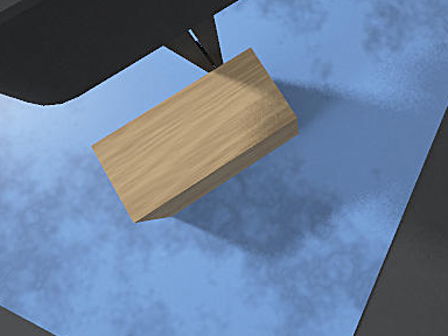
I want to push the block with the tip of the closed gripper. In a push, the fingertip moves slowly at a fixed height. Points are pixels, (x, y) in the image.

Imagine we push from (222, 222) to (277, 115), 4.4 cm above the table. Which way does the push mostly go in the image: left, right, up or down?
up

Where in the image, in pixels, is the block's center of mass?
(207, 139)

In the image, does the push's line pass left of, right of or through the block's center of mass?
Right of it

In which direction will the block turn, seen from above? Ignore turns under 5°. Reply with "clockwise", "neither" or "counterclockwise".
counterclockwise
